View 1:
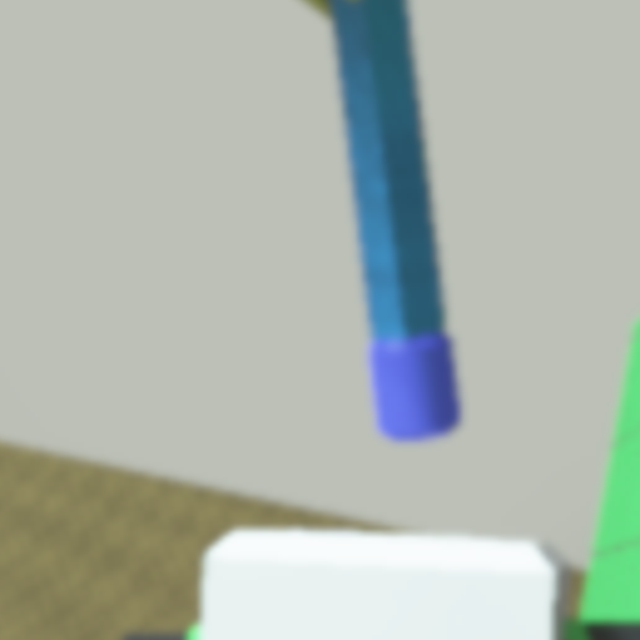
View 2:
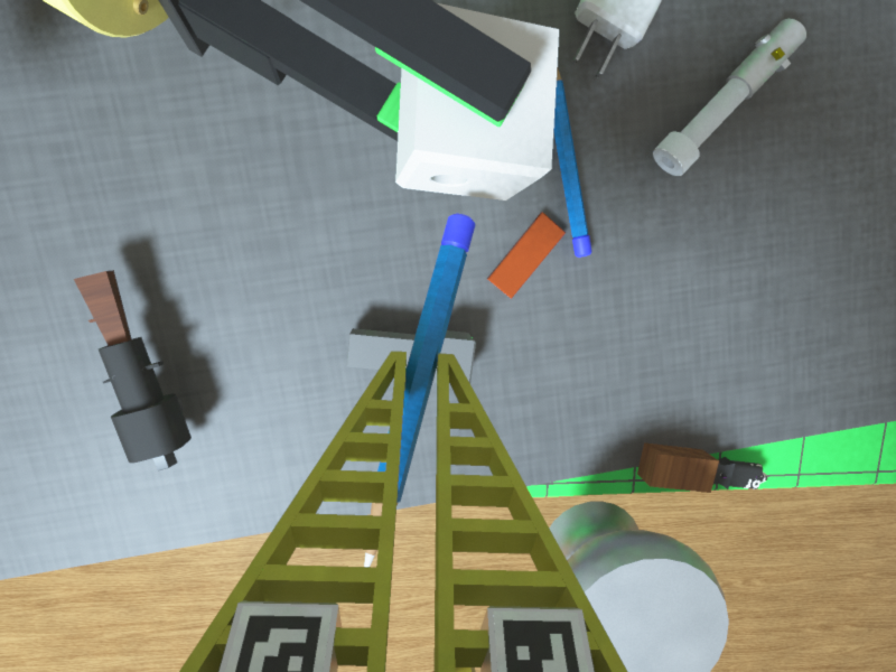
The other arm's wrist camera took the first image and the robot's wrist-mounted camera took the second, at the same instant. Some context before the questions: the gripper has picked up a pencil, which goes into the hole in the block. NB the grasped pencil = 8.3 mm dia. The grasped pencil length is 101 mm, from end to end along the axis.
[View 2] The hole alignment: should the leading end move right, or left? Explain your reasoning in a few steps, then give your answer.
Leading end at (462, 218), hole at (449, 180)
Gap along the axis ≈ 10.1 mm
Pushed straight in, it lands at (464, 184)
Its miss has a component of 15.5 px right
Scale that way ≈ 3.43 px/mm
Offset = 15.5 / 3.43 = 4.5 mm
Final answer: left
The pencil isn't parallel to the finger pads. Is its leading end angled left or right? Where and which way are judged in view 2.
right
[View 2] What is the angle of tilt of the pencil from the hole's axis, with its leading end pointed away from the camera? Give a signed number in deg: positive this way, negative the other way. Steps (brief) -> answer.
If it were straight, the pencil would be seen about 78° from end-on
It's seen about 67° from end-on
Its back end leans 78 - 67 = 11° toward the camera, so its leading end points away from the camera
Final answer: 11
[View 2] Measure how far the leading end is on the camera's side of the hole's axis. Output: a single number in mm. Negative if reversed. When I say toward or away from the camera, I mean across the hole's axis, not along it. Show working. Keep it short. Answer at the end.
View 2: leading end at (462, 218), hole at (449, 180)
View 1: leading end at (421, 434), hole at (394, 538)
Let g be the gap along the axis, d the offset away from view 2's camera, and s the offset to the right in view 2
s ≈ 4.5 mm
In view 2 it looks 10.5 mm out along the axis: 0.96 g + 0.28 d = 10.5
In view 1 it looks 2.3 mm across the axis (right is positive): 0.99 d - 0.13 s = 2.3
Solving: g = 10.1 mm, d = 2.9 mm
Final answer: -2.9
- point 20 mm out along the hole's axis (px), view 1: (402, 328)
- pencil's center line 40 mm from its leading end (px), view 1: (372, 29)
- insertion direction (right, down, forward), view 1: [-0.04, 0.98, -0.18]
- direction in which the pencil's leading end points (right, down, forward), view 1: [0.12, 0.99, 0.04]
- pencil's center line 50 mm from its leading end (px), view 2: (417, 382)
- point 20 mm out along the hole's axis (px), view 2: (445, 249)
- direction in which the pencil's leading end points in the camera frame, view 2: [0.26, -0.95, 0.18]
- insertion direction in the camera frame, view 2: [0.05, -1.00, -0.01]
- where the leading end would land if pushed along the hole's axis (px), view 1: (417, 538)
